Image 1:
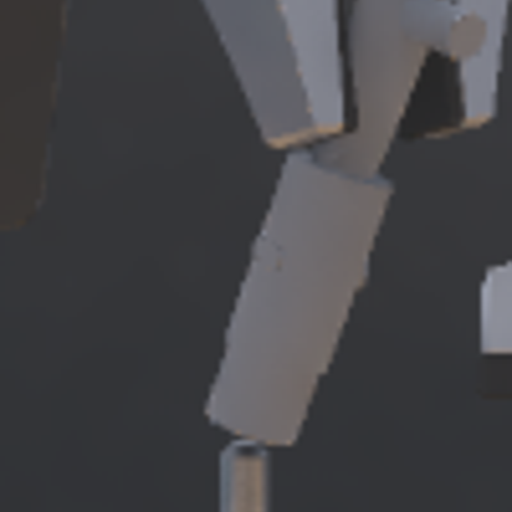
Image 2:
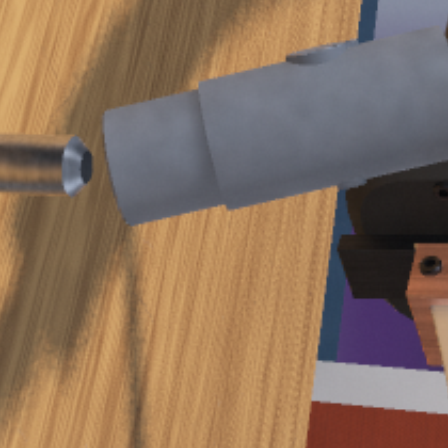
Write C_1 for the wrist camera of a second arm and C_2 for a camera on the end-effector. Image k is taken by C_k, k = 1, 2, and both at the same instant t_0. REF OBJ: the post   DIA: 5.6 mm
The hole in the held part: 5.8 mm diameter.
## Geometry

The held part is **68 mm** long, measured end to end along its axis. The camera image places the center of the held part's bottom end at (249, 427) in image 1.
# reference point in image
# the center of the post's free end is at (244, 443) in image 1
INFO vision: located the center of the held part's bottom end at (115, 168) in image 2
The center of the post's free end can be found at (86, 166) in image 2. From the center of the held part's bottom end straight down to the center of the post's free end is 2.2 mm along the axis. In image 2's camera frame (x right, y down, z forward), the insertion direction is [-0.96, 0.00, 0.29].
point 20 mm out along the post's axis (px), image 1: (243, 273)
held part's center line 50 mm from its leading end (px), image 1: (395, 15)
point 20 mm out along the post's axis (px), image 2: (299, 176)
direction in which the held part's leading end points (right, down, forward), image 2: [-0.97, 0.23, 0.05]
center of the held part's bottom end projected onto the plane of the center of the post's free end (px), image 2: (94, 167)
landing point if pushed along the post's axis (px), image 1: (249, 445)
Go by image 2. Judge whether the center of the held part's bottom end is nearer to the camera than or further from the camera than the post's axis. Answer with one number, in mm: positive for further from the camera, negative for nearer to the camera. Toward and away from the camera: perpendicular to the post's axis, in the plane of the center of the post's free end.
1.8
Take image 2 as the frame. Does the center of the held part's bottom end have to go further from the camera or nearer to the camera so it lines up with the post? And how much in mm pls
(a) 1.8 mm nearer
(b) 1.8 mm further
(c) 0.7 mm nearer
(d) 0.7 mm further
a
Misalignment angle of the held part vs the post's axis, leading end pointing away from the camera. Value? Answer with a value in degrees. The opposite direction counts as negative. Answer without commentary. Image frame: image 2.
-12.0
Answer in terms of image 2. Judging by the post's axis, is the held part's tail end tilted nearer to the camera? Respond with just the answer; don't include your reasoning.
no
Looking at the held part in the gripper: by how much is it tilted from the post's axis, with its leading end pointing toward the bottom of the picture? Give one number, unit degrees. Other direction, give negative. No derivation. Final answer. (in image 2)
15.5
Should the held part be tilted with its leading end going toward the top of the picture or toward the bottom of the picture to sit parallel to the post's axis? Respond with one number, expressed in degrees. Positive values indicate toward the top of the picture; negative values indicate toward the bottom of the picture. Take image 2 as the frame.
15.5
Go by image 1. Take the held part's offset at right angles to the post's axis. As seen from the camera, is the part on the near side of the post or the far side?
near
